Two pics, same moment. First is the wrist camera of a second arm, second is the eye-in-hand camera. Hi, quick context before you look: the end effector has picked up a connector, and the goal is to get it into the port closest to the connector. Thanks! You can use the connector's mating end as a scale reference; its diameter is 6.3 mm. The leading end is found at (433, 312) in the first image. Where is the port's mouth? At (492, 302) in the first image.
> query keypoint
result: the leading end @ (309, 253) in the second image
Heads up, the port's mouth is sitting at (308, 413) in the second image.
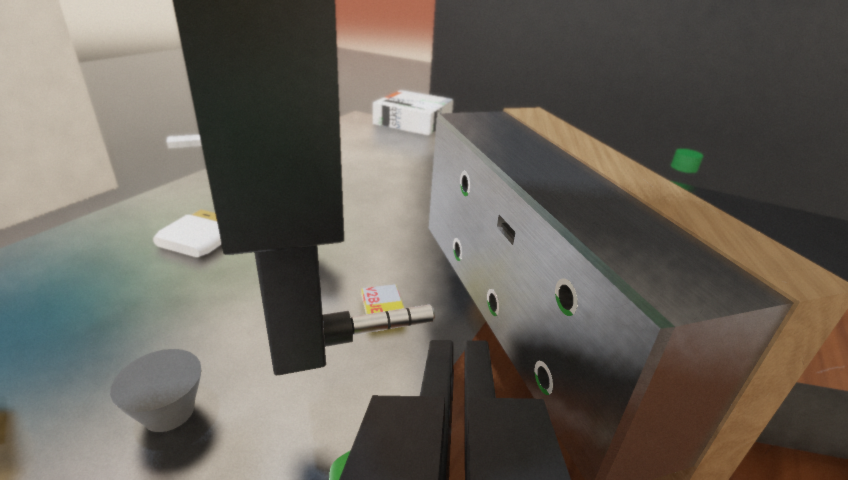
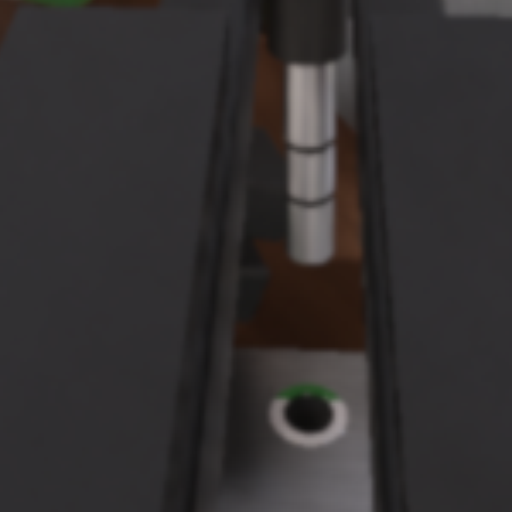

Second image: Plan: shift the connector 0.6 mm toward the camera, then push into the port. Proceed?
Yes. It's already straight, so go ahead.
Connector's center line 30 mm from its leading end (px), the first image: (350, 326)
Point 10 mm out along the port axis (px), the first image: (468, 306)
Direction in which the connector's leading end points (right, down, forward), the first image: [0.95, -0.11, 0.28]
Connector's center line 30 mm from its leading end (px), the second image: (307, 44)
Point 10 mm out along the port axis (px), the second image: (308, 348)
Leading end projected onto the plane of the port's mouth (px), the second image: (311, 410)
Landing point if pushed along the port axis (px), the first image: (492, 303)
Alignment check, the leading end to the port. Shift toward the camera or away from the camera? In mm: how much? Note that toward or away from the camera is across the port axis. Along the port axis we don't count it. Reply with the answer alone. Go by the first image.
Toward, 0.7 mm
